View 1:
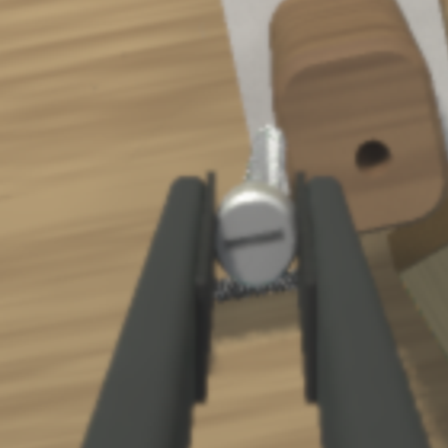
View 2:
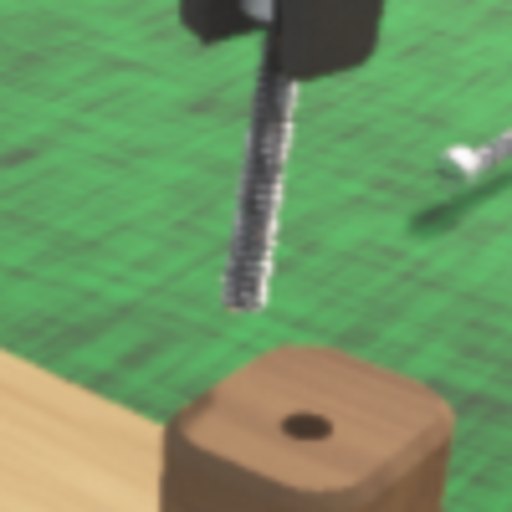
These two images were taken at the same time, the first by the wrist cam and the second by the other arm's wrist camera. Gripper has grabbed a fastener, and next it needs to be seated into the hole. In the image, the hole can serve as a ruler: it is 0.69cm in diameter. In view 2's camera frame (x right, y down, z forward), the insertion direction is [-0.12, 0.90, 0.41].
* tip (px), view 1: (269, 143)
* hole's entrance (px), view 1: (373, 158)
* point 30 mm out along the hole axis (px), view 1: (397, 250)
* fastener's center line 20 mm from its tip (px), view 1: (264, 179)
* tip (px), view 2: (241, 306)
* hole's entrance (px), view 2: (306, 426)
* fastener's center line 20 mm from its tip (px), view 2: (263, 162)
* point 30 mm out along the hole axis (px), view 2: (327, 213)
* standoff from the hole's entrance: 0.007 m
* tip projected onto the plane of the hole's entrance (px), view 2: (237, 351)
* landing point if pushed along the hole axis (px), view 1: (269, 125)

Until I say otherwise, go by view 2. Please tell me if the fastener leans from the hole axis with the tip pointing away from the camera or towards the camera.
towards

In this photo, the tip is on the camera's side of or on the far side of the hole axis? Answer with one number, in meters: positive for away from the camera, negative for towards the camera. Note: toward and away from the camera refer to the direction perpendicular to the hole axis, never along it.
0.018

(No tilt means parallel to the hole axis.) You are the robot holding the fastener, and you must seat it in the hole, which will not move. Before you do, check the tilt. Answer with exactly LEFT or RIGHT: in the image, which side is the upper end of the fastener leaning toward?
RIGHT

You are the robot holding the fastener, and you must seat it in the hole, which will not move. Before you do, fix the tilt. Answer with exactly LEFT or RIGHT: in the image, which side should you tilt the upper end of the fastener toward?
LEFT

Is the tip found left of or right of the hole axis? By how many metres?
0.010 m left

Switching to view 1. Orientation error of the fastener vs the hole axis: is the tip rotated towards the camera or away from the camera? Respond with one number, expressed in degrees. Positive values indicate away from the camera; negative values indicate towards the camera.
10

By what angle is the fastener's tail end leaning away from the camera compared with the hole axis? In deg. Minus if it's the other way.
-10

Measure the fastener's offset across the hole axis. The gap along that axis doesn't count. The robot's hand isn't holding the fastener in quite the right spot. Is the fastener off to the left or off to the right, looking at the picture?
It's off to the left.

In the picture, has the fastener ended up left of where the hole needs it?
Yes
